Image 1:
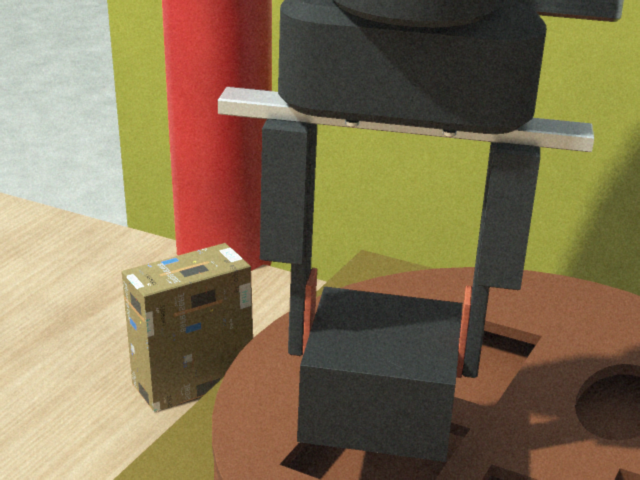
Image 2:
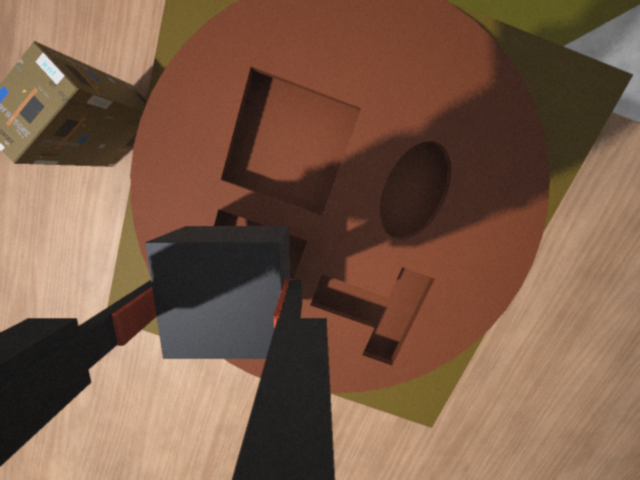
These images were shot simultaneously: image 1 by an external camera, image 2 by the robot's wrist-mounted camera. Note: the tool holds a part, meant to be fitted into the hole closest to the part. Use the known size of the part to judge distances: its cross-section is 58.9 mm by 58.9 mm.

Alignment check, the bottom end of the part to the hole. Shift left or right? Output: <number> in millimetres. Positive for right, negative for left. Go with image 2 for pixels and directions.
0

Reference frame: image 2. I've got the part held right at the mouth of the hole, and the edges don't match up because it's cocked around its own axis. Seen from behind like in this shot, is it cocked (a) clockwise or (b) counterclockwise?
b

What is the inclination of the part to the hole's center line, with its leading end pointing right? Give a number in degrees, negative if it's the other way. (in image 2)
-2.5

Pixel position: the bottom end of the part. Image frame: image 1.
(379, 406)

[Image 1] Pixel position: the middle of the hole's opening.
(377, 446)

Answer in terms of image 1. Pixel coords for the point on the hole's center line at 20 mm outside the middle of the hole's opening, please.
(378, 407)

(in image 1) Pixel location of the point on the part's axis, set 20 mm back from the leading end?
(382, 367)

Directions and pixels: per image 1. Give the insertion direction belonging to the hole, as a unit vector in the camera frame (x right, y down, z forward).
[-0.01, 0.88, 0.47]

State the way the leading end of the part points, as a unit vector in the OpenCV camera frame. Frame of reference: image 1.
[-0.05, 0.88, 0.48]

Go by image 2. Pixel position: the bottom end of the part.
(240, 274)

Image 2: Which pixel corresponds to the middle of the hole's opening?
(249, 266)

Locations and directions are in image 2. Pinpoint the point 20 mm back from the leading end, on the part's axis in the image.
(229, 288)

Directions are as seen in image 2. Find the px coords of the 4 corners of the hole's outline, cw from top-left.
(218, 209), (307, 240), (278, 319), (195, 291)

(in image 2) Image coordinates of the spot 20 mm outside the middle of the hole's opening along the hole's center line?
(240, 278)

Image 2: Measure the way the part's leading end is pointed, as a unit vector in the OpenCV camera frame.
[0.00, -0.23, 0.97]

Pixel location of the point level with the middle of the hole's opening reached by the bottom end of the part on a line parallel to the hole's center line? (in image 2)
(250, 264)

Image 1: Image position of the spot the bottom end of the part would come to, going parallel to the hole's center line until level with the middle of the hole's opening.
(378, 443)

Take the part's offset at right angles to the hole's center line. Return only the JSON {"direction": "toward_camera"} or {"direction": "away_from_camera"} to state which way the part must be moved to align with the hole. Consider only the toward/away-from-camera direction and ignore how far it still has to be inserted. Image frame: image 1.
{"direction": "toward_camera"}

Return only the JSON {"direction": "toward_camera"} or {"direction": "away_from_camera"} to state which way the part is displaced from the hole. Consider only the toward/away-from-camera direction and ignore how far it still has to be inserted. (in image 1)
{"direction": "away_from_camera"}

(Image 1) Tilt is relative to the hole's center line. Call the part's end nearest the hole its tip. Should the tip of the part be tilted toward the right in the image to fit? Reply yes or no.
yes

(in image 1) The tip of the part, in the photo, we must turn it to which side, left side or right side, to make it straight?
right

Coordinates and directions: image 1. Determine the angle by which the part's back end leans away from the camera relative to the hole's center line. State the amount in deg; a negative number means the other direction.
-0.6

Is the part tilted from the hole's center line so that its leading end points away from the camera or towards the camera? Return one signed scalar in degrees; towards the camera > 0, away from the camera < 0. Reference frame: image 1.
-0.6
